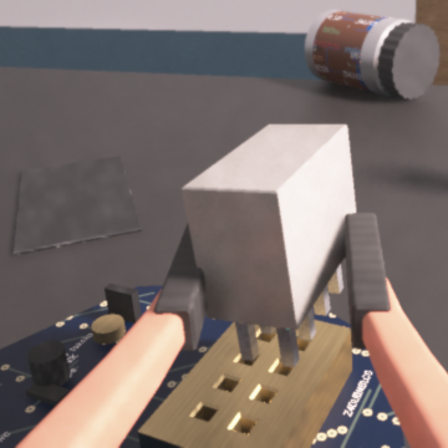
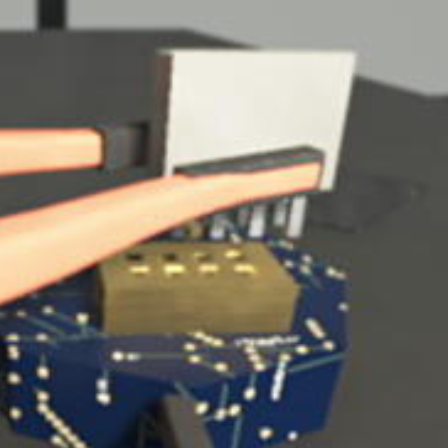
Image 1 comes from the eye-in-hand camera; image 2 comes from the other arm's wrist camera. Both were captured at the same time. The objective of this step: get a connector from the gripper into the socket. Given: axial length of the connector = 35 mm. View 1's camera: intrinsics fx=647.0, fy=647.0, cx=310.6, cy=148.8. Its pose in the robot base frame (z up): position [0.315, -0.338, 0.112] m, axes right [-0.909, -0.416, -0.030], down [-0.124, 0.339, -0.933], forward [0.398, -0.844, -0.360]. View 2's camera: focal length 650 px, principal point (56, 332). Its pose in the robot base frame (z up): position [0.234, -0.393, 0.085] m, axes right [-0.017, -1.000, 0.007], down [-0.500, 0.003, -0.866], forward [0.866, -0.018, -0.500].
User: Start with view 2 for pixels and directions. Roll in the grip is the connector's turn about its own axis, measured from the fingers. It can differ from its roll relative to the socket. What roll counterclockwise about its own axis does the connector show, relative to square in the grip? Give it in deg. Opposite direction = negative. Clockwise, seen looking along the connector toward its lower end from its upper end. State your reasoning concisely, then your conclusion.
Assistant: Across its lower end, its midline runs from (166, 230) to (288, 229)
Square in the fingers, that would run from (176, 237) to (276, 223)
So it's rolled about 21° clockwise
Answer: -21
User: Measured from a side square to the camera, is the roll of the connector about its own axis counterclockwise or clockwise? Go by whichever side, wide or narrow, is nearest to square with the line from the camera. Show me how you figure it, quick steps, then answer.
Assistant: Across its lower end, its midline runs from (166, 230) to (288, 229)
Square to the camera, that would run from (165, 225) to (293, 234)
So it's rolled about 20° counterclockwise
Answer: counterclockwise
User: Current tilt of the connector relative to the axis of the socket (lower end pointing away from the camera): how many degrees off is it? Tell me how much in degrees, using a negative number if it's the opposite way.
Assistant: -5
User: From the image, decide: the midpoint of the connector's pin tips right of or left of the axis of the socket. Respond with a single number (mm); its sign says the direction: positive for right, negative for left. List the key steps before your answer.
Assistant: Lower end at (228, 230), socket at (189, 263)
Gap along the axis ≈ 10.7 mm
Pushed straight in, it lands at (221, 276)
Its miss has a component of 33.0 px right
Scale that way ≈ 4.56 px/mm
Offset = 33.0 / 4.56 = 7.2 mm
Answer: 7.2
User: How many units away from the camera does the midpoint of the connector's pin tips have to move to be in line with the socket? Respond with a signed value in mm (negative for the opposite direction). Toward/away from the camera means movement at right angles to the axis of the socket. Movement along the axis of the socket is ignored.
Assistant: 4.9
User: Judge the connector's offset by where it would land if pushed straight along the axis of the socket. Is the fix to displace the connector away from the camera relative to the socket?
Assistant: Yes
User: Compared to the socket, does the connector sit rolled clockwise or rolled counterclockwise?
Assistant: counterclockwise
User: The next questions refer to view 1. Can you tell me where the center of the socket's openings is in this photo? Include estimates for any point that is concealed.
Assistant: (255, 374)
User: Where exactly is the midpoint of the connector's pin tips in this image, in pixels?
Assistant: (296, 320)
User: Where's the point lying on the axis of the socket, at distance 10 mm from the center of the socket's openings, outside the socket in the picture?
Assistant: (252, 332)
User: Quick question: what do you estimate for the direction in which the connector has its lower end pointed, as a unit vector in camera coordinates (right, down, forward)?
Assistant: [0.12, 0.94, 0.32]
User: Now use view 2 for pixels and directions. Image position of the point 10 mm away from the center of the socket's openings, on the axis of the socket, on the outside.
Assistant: (194, 222)
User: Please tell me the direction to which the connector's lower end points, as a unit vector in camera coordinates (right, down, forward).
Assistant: [-0.01, 0.91, 0.42]
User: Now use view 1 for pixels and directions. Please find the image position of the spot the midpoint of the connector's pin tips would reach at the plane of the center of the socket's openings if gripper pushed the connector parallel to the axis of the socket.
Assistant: (298, 365)
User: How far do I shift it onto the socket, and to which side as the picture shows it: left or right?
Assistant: 8.6 mm to the left
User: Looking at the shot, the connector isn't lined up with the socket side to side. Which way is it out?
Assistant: Right
